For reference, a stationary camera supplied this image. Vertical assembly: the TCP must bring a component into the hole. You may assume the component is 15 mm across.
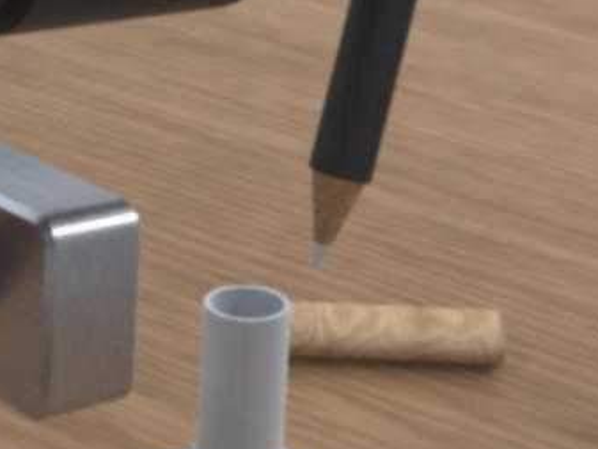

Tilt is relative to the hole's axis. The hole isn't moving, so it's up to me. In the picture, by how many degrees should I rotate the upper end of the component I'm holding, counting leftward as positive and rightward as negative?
11°
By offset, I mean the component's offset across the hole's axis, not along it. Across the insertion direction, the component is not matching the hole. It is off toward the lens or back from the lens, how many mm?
Toward the lens, 10 mm.
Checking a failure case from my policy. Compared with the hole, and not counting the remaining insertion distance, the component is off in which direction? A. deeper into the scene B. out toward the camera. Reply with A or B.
B
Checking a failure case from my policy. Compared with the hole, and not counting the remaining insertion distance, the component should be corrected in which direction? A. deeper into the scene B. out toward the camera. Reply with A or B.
A
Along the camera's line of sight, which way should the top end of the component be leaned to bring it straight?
Toward the camera
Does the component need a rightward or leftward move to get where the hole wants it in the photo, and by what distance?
Leftward, 16 mm
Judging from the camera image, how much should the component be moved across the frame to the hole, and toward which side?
16 mm toward the left
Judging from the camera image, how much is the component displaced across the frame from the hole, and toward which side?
16 mm toward the right
